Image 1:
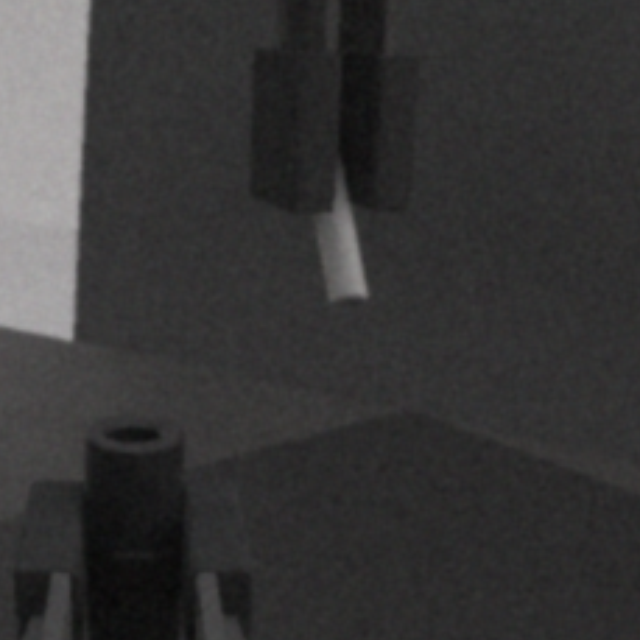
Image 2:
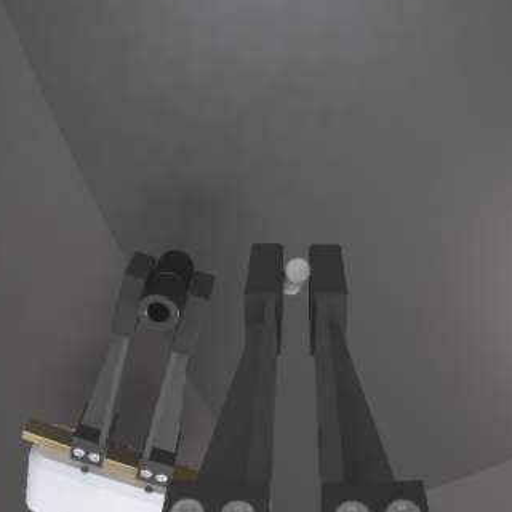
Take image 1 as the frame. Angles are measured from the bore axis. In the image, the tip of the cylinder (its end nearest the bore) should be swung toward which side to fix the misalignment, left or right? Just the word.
left
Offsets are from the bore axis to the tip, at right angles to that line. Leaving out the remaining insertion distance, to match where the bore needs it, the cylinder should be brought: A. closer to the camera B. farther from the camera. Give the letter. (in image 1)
A
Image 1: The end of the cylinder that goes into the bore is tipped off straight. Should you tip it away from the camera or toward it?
away
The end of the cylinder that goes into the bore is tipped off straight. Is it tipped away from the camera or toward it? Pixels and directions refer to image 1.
toward
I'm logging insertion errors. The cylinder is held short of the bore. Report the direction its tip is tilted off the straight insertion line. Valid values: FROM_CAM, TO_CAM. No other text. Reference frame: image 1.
TO_CAM
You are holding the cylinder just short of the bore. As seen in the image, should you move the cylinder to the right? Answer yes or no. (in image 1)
No
